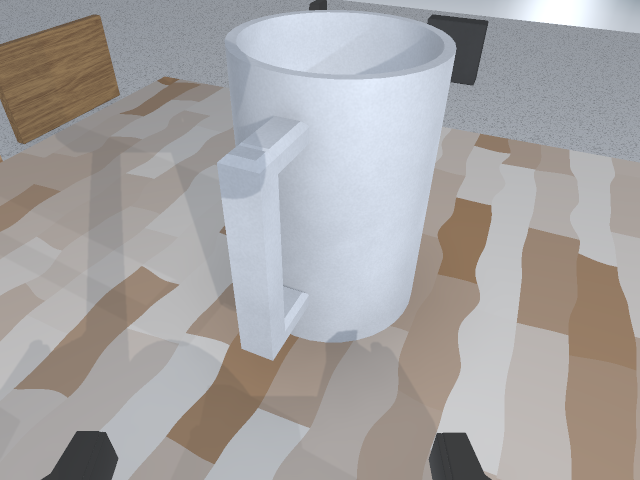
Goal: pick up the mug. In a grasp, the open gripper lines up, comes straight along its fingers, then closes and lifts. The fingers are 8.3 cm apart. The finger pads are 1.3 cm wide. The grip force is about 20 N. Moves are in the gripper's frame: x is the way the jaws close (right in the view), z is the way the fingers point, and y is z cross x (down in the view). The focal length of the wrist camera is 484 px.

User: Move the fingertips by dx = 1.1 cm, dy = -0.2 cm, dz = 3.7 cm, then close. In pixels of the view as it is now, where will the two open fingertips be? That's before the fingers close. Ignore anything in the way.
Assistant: [185, 331] and [445, 332]

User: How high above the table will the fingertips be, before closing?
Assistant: 3.1 cm

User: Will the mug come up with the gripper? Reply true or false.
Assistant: false

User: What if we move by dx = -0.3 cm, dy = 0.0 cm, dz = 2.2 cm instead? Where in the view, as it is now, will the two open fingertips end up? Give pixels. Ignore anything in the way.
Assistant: [127, 374] and [408, 375]

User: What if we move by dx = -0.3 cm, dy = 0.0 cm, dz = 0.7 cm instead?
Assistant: [109, 420] and [415, 422]

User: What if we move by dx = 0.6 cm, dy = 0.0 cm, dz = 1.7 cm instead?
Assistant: [153, 389] and [442, 390]

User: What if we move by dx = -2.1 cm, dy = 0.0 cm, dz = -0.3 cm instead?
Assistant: [27, 454] and [353, 455]
